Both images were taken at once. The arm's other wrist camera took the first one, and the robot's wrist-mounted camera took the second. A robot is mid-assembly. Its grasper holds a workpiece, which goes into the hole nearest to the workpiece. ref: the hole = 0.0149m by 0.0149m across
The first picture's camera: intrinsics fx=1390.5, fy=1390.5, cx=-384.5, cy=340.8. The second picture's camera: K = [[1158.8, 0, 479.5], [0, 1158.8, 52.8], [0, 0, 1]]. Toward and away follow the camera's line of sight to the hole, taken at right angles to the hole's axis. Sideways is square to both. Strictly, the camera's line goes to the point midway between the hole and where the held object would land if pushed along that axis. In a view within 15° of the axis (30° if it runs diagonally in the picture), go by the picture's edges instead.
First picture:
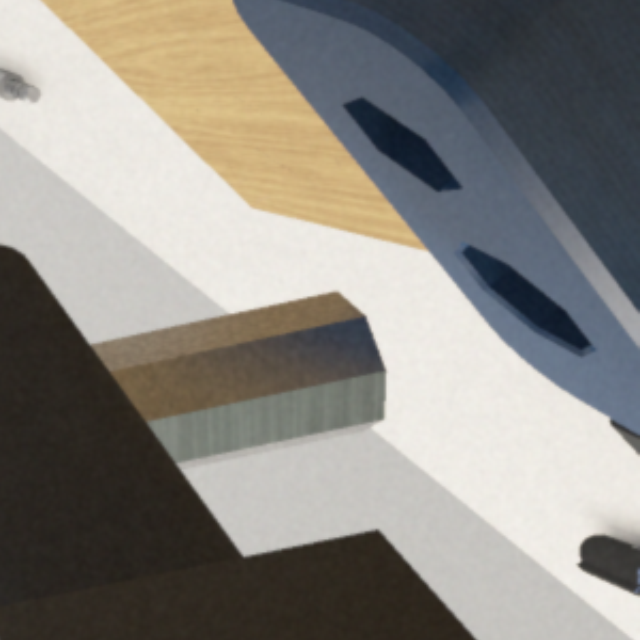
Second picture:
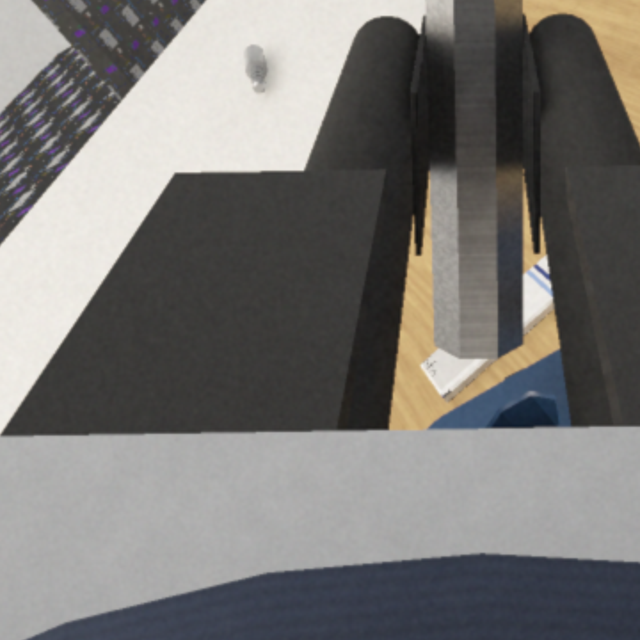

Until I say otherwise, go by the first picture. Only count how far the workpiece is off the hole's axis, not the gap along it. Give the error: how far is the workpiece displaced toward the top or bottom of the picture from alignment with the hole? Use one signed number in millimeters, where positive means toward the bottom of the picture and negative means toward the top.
-6.6 mm
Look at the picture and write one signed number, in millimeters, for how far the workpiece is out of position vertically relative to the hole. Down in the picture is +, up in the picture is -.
-6.6 mm
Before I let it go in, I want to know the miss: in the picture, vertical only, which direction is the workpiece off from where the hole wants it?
Up
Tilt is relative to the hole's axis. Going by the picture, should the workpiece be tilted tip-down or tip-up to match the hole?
tip-up
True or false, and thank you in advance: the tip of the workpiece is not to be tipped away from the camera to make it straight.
True
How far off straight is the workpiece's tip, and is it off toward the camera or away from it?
20°, away from the camera
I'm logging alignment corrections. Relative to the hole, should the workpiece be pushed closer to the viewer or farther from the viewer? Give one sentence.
It should be pushed closer to the viewer.
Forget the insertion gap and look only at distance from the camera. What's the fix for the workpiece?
Move it toward the camera.
